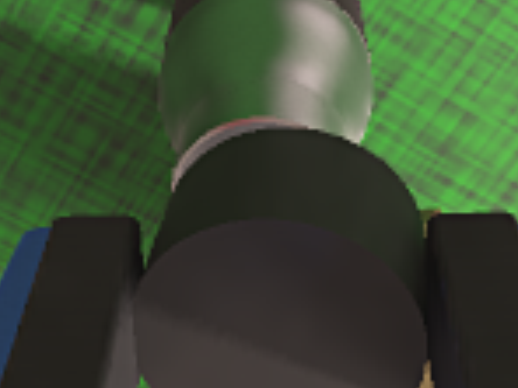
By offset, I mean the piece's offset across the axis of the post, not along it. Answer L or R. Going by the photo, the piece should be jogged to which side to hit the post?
L
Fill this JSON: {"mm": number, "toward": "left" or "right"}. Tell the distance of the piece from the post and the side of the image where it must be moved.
{"mm": 3, "toward": "left"}
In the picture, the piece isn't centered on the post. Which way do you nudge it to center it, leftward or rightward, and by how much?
Leftward, 3 mm
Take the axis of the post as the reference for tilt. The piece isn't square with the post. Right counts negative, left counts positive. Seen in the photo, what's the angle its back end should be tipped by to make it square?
-6°
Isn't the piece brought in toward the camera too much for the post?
Yes
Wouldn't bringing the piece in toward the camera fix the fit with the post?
No
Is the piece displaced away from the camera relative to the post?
No
